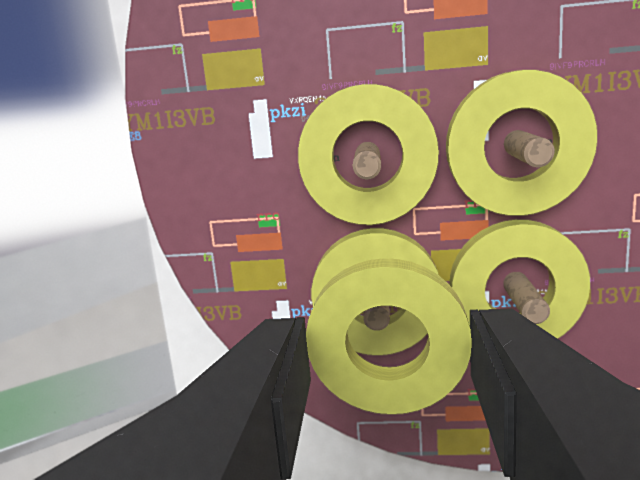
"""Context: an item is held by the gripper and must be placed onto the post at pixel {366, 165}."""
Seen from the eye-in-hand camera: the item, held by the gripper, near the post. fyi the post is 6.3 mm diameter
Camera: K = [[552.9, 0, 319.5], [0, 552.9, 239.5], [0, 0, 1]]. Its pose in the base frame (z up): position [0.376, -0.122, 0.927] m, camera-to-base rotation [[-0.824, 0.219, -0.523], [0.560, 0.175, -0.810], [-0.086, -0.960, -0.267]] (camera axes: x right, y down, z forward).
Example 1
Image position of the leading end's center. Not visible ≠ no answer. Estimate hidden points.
(387, 331)
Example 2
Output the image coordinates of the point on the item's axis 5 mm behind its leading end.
(387, 343)
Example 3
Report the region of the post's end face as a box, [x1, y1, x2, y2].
[355, 154, 378, 176]
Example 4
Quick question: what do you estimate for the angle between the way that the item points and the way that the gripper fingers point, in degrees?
3
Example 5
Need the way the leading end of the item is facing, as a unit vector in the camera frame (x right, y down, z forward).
[0.13, -0.31, 0.94]
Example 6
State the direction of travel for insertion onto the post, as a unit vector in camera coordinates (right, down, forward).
[0.09, -0.27, 0.96]
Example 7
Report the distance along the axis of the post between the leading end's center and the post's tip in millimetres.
Can't tell exactly from nearly end-on: about 4 to 18 mm. A side view would settle it.
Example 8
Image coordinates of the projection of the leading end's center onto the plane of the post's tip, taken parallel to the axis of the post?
(386, 312)
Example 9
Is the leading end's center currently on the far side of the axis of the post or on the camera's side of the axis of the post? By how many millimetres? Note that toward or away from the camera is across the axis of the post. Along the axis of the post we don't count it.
35.0 mm to the far side
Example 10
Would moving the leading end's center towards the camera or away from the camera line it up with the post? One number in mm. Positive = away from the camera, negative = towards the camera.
-35.0
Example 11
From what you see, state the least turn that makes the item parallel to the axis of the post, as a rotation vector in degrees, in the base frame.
[2, -1, 3]
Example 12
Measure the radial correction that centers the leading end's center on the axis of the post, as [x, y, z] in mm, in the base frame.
[1.8, -1.5, 35.1]
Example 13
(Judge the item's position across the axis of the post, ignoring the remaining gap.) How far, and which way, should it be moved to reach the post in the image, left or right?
3.4 mm left
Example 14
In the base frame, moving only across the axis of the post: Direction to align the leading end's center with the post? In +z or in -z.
+z
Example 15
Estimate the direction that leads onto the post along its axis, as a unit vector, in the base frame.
[-0.63, -0.77, 0.00]
